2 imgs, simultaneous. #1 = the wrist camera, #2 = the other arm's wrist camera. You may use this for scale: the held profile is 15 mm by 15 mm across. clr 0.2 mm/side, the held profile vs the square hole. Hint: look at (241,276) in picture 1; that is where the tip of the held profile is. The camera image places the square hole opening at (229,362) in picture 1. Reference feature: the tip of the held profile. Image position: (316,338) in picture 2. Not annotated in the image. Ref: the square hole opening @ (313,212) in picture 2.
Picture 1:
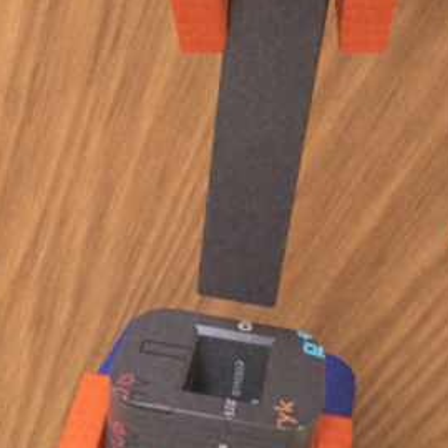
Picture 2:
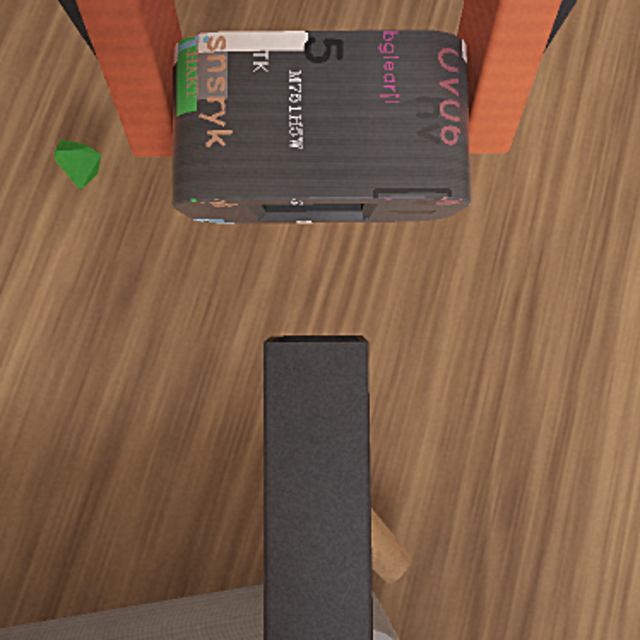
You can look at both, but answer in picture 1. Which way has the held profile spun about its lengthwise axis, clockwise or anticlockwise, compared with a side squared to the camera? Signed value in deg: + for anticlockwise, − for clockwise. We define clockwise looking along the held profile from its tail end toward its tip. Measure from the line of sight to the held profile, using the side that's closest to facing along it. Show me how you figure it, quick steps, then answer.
Across its tip, its midline runs from (203,269) to (279,283)
Square to the camera, that would run from (203,271) to (279,281)
So it's rolled about 4° clockwise
So: -4
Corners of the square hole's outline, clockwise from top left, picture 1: (199,329), (270,341), (262,400), (182,386)
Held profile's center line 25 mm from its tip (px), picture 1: (257,163)
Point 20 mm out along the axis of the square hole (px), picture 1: (240,283)
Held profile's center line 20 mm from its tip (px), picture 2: (317,473)
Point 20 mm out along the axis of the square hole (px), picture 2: (314,347)
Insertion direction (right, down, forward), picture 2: [-0.01, -1.00, 0.09]
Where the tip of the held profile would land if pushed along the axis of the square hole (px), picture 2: (315,215)
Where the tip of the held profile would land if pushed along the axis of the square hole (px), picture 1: (230,350)

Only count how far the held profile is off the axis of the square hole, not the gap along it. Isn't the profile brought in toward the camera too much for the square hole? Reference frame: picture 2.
No
